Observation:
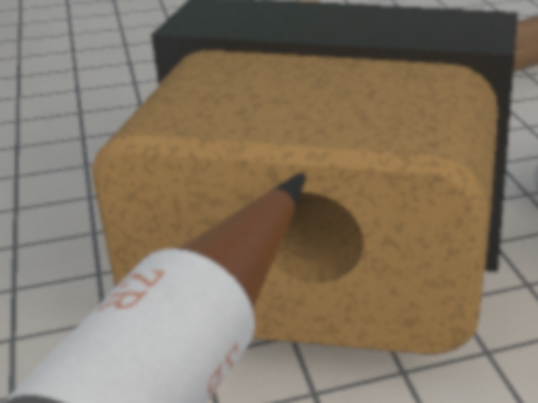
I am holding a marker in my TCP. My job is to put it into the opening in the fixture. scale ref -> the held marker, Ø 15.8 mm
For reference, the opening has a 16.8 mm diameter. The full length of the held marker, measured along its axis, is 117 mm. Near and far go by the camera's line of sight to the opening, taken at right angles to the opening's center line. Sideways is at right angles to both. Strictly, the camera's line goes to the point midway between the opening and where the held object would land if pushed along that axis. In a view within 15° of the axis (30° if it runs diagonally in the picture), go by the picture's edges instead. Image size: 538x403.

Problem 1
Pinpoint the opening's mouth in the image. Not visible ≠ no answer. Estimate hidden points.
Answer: (310, 238)

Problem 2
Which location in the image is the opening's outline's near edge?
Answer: (329, 197)

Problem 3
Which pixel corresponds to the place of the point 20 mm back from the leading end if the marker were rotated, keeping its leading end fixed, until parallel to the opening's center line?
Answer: (265, 252)

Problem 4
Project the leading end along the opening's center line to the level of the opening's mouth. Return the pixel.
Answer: (304, 171)

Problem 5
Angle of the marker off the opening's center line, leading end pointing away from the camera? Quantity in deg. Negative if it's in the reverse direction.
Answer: -4

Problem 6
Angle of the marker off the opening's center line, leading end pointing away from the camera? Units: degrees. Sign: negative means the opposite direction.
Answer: -4

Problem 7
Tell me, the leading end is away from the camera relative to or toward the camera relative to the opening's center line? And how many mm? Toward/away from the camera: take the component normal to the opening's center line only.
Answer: toward, 10.9 mm

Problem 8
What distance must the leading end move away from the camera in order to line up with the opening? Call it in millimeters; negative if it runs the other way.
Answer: +10.9

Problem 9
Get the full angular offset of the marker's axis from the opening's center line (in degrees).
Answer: 10°
